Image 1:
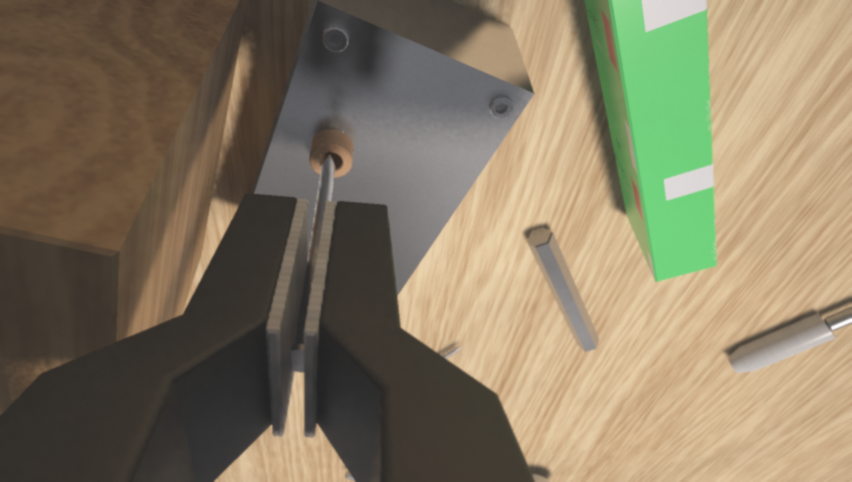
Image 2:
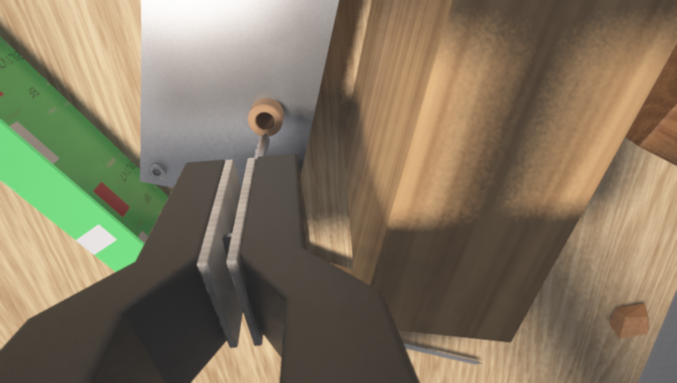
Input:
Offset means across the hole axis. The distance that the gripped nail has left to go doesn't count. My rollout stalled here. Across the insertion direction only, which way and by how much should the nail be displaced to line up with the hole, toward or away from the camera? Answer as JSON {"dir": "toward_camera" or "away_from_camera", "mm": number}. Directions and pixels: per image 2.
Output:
{"dir": "toward_camera", "mm": 2.8}

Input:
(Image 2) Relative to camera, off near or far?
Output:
Far

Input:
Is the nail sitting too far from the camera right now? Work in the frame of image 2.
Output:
Yes

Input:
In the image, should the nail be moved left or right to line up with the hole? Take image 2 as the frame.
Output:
Left
